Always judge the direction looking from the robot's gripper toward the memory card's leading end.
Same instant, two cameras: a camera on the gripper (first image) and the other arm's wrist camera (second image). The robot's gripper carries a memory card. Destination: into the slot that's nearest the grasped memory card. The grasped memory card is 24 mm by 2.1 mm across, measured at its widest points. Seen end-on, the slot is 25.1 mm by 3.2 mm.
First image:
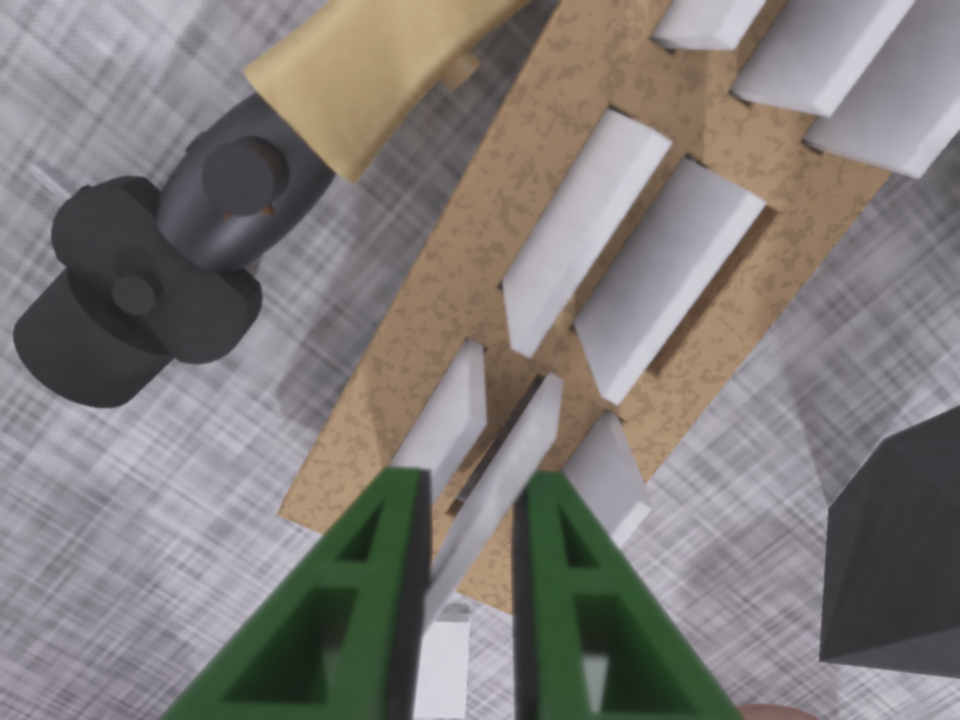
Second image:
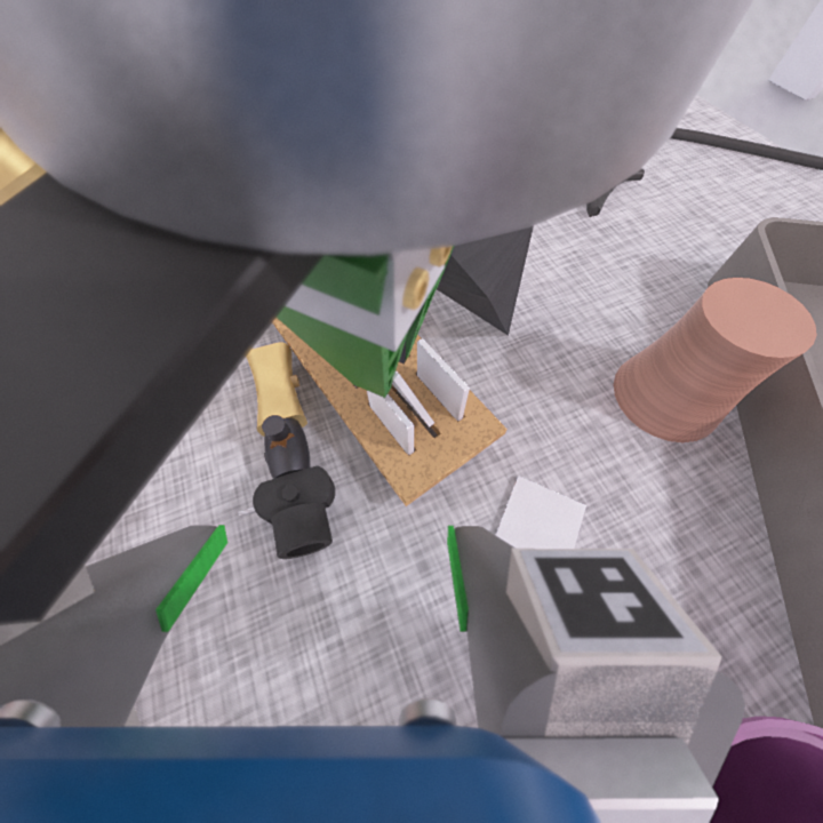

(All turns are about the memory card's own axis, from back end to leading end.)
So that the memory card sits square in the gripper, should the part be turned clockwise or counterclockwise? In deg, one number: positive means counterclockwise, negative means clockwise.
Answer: 30

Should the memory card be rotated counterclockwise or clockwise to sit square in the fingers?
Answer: counterclockwise
